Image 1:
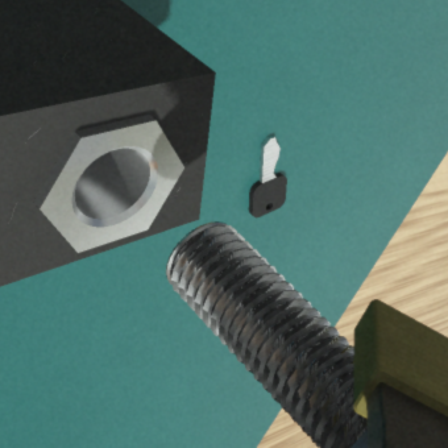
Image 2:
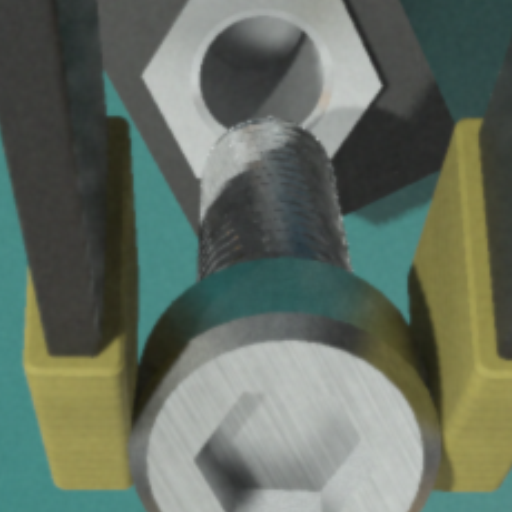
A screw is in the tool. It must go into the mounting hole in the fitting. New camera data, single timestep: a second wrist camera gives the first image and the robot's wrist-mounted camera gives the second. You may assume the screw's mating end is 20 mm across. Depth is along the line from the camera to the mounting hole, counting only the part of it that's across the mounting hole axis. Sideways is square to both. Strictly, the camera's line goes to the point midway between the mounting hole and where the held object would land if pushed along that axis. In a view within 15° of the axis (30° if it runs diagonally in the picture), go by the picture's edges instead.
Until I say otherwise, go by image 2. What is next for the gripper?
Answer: Shift the screw 1.6 mm right and 6.8 mm to the near side. Then push it straight in.
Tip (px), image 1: (199, 253)
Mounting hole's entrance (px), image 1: (116, 187)
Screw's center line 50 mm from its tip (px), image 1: (334, 392)
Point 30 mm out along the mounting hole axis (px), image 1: (182, 253)
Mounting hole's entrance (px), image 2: (262, 81)
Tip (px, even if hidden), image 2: (267, 178)
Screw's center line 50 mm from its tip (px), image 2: (276, 324)
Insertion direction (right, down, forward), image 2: [0.00, -0.45, 0.89]
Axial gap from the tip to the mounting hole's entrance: 28.7 mm
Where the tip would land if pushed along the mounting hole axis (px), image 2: (259, 122)
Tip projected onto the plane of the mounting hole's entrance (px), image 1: (137, 192)
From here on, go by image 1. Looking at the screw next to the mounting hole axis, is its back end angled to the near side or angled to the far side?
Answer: Far side
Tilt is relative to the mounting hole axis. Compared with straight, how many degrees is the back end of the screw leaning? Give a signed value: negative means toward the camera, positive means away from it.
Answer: +1.6°
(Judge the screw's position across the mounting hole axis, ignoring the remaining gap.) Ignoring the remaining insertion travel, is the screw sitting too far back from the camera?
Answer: Yes.
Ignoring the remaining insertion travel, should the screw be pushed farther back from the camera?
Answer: No.
